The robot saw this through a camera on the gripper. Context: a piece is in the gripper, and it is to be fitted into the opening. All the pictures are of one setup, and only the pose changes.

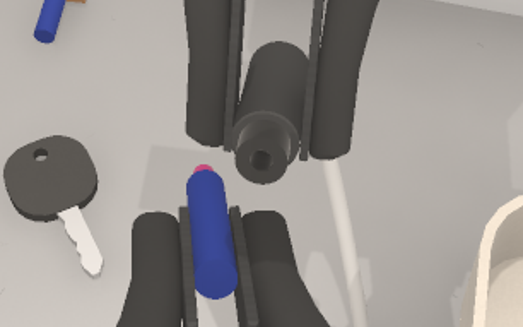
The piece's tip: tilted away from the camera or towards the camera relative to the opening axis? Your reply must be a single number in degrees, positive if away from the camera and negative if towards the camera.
8
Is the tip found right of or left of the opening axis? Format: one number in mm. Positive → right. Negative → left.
-8.8
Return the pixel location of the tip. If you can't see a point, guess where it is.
(203, 173)
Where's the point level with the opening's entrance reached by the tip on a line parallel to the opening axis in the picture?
(204, 170)

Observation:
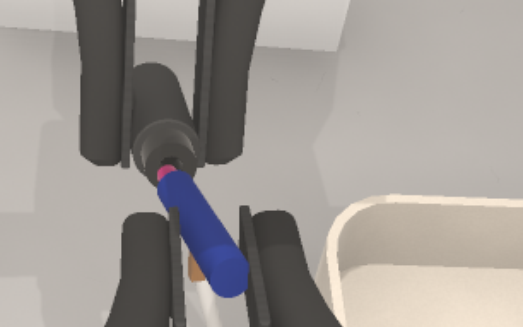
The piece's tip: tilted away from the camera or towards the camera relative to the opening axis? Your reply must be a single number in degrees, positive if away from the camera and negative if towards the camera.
-2
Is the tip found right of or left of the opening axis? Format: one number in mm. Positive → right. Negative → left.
-1.0
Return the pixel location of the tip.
(166, 174)
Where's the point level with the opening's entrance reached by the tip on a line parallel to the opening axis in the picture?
(165, 169)

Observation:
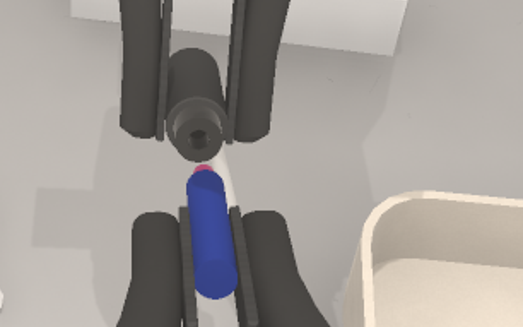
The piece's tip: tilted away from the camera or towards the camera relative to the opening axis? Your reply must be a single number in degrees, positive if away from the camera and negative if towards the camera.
0
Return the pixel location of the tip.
(203, 173)
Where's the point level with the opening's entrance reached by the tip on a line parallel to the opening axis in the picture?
(198, 126)

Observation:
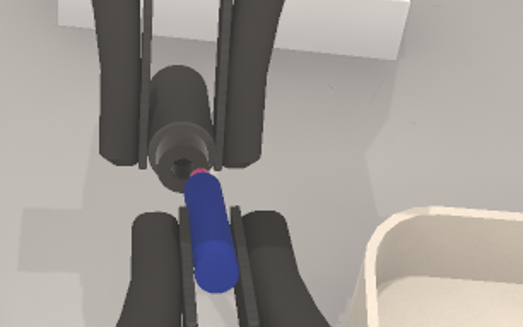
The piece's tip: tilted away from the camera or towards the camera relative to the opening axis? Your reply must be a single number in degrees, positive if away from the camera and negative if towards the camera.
3
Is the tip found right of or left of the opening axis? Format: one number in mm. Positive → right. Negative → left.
2.8
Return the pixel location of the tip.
(200, 177)
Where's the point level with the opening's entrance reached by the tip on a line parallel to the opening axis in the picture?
(199, 170)

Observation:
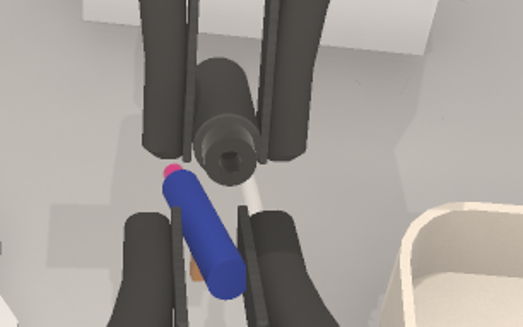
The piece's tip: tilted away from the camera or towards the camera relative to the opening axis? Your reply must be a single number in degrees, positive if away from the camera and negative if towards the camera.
-2
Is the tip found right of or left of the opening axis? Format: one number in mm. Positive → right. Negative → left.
-9.7
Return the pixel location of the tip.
(173, 172)
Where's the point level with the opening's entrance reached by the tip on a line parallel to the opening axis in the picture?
(173, 171)
